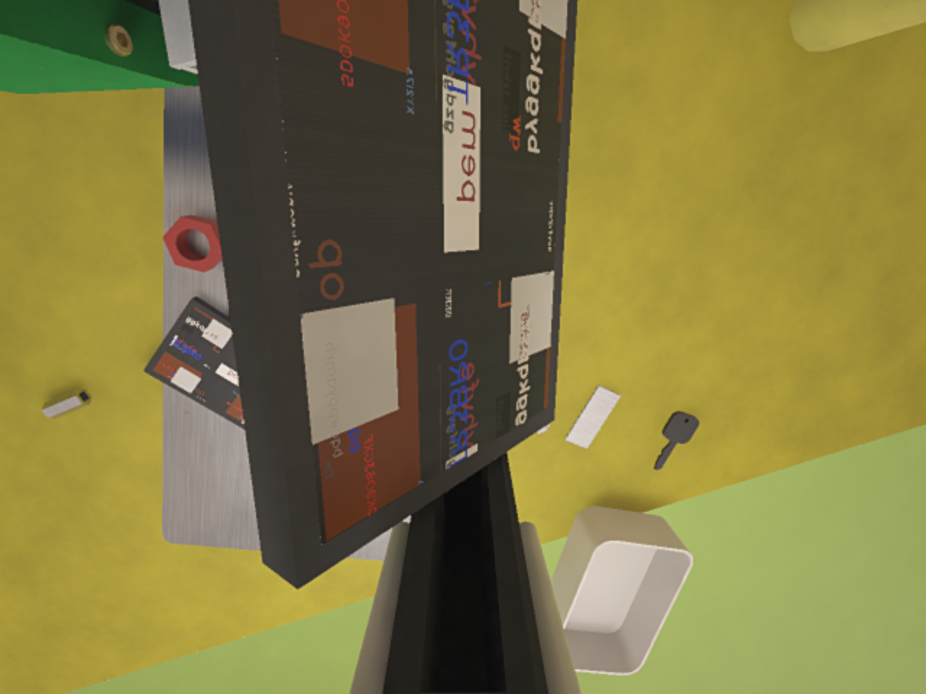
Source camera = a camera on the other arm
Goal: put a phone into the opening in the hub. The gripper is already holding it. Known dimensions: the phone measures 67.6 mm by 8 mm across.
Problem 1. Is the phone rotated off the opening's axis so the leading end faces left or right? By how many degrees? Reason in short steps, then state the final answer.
Leading end at (446, 477)
50 mm back along its center line: (443, 186)
If it were straight, that would be at (443, 185)
The difference has a component of 0.2 px right
At about 6.61 px/mm, that's 0.2 / 6.61 = 0.0 mm
Its tail end leans asin(0.0 / 50) = 0° that way
Answer: 0°
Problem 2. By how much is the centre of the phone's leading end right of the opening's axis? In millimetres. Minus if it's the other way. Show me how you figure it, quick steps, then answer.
Leading end at (446, 477), opening at (462, 502)
Gap along the axis ≈ 2.5 mm
Pushed straight in, it lands at (446, 489)
Its miss has a component of 15.9 px left
Scale that way ≈ 5.57 px/mm
Offset = 15.9 / 5.57 = 2.9 mm
Answer: -2.9
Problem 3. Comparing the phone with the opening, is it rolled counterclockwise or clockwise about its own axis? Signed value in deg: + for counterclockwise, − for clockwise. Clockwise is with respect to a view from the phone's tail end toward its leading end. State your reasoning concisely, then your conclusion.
Across its leading end, its midline runs from (434, 472) to (460, 482)
Matched to the opening, that would run from (429, 477) to (463, 477)
So it's rolled about 38° clockwise
Answer: -38
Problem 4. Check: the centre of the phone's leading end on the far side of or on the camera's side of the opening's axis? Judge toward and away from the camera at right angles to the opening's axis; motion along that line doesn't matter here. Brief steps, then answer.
Leading end at (446, 477), opening at (462, 502)
Gap along the axis ≈ 2.5 mm
Pushed straight in, it lands at (446, 489)
Its miss has a component of 13.3 px away from the camera
Scale that way ≈ 3.26 px/mm
Offset = 13.3 / 3.26 = 4.1 mm
Answer: Far side
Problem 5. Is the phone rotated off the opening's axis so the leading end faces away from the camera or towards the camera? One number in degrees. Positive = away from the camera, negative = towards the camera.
-3
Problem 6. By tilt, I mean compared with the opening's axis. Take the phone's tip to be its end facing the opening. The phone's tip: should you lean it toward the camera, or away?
away
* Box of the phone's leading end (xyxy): [272, 417, 549, 588]
